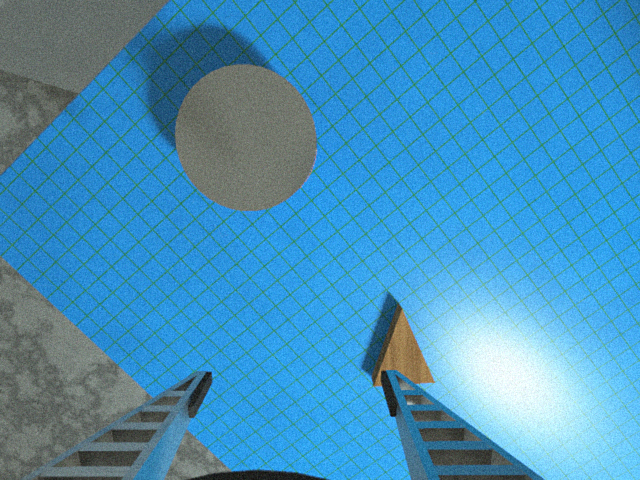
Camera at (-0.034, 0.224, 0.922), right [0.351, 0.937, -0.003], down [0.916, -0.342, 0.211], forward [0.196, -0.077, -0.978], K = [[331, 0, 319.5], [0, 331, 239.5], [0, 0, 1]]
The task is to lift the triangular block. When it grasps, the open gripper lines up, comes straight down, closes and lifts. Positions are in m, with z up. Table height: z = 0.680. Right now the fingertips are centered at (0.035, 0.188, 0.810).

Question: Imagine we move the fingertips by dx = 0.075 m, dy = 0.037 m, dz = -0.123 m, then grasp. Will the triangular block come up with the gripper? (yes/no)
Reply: yes

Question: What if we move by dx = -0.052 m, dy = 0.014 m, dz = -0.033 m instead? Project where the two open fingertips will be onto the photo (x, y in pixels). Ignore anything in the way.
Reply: (216, 224) and (360, 223)

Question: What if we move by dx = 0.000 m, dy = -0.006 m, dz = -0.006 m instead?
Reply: (203, 372) and (363, 371)
